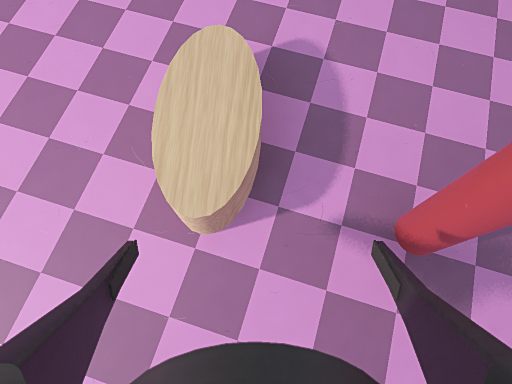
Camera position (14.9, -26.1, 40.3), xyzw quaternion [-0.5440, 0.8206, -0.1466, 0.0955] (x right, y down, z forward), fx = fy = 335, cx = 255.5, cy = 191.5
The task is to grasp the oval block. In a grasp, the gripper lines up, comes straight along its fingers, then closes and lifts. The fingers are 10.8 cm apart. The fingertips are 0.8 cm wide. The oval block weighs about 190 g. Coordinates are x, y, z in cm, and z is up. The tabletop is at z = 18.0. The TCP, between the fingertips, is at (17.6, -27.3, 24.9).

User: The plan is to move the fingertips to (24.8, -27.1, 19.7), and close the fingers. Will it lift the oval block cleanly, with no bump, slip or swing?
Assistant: Yes

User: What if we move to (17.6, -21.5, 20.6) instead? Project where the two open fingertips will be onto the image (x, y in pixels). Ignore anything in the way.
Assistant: (63, 302) and (256, 302)
